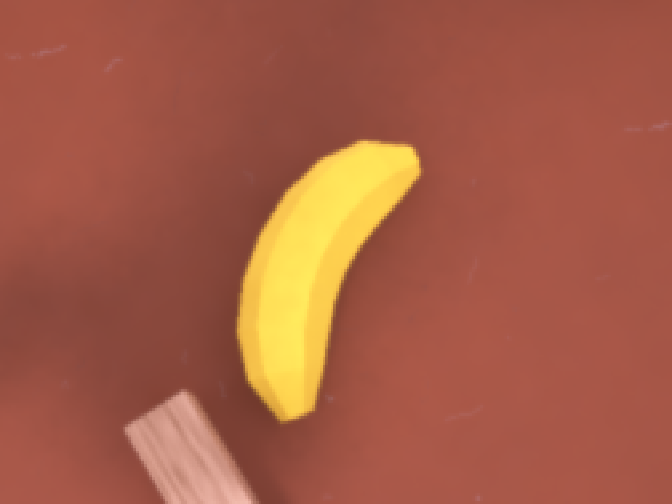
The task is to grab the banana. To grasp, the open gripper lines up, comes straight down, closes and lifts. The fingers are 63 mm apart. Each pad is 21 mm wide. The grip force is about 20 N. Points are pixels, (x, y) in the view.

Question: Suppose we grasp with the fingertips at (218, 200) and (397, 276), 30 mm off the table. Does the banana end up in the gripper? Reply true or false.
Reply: false
